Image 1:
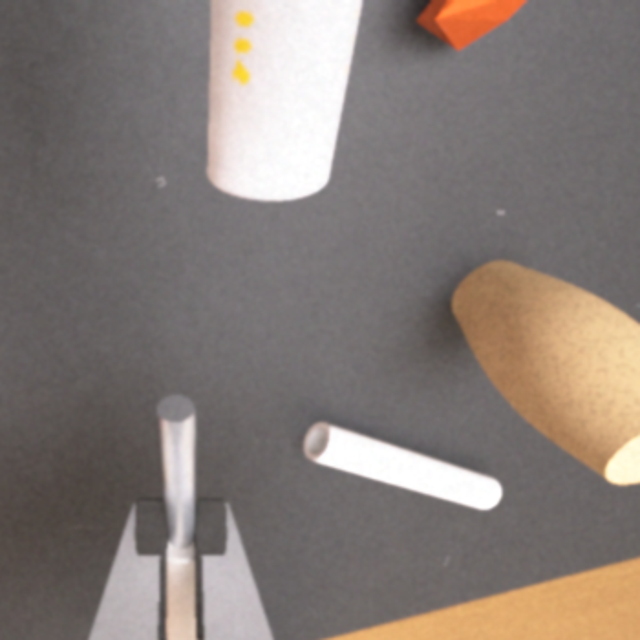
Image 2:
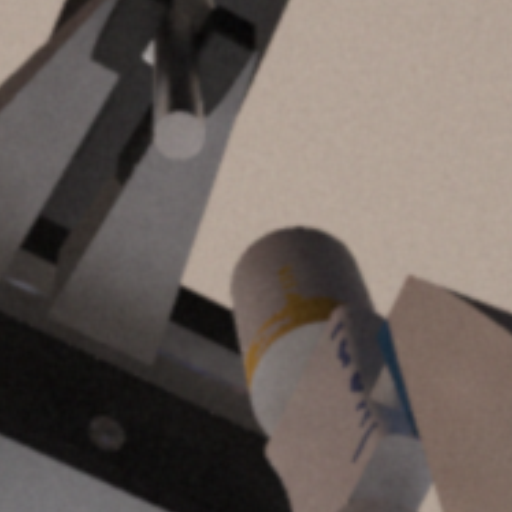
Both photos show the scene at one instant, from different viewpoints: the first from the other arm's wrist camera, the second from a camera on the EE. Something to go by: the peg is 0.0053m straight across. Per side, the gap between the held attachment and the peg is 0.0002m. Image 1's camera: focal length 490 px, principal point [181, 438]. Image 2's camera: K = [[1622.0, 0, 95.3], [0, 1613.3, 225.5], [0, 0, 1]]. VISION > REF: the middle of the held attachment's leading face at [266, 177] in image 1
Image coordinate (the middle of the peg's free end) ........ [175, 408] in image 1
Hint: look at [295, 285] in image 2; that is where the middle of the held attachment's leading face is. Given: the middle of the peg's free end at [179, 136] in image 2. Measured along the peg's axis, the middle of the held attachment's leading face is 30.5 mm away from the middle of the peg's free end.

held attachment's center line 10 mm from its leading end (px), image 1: [280, 46]
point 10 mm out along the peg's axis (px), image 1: [173, 355]
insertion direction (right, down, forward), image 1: [0.02, 0.63, 0.78]
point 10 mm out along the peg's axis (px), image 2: [181, 171]
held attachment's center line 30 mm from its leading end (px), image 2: [344, 452]
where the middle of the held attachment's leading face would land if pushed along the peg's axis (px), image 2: [270, 160]
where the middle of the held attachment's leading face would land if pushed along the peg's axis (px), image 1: [242, 396]
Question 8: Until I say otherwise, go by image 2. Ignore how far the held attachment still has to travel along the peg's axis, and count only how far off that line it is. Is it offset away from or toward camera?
Away
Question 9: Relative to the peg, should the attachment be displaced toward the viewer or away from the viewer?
Toward the viewer
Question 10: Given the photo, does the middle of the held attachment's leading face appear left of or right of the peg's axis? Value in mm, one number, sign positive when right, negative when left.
9
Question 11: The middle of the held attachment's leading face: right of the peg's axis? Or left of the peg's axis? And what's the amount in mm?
right, 9 mm
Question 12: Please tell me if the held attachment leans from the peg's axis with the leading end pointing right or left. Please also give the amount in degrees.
left, 2.0 degrees
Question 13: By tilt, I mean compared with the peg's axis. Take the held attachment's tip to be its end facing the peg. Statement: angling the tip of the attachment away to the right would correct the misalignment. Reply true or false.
true
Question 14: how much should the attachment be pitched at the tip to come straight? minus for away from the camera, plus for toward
+2.3°
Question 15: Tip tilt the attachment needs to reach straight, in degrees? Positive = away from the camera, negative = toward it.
-2.3°
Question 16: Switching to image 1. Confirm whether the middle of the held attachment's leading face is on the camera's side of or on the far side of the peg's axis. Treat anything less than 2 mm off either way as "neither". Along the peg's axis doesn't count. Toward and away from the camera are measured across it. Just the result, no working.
far side
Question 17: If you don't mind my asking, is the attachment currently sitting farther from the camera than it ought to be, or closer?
farther
